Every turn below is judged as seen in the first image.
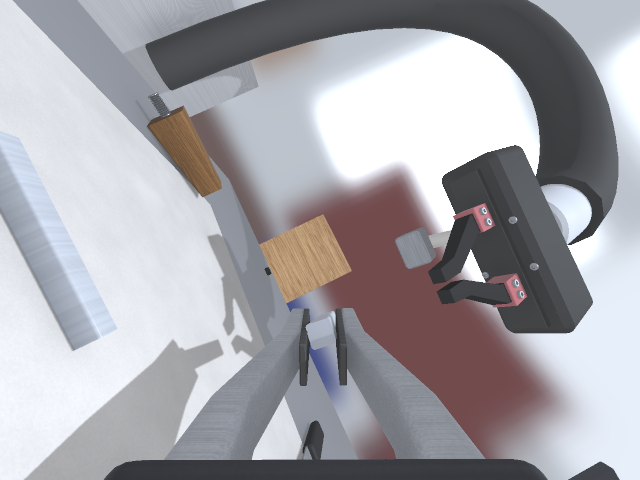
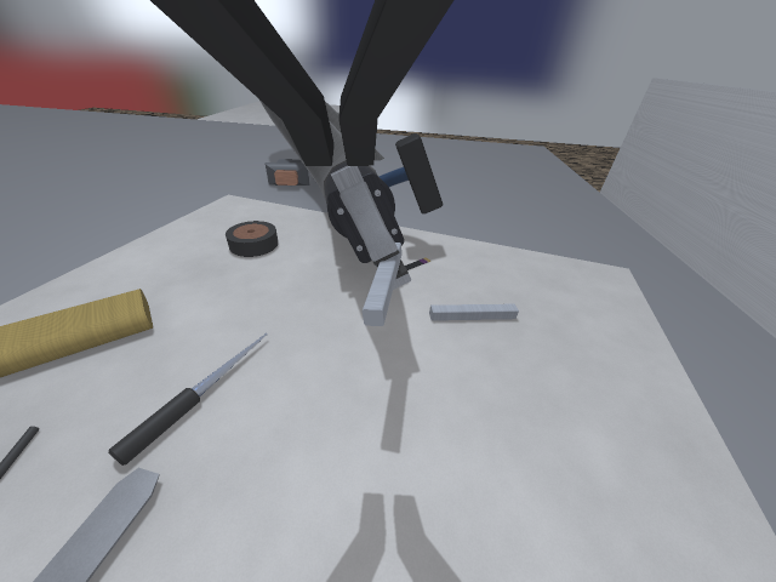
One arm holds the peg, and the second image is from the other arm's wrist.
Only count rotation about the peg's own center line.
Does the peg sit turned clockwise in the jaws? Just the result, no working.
No
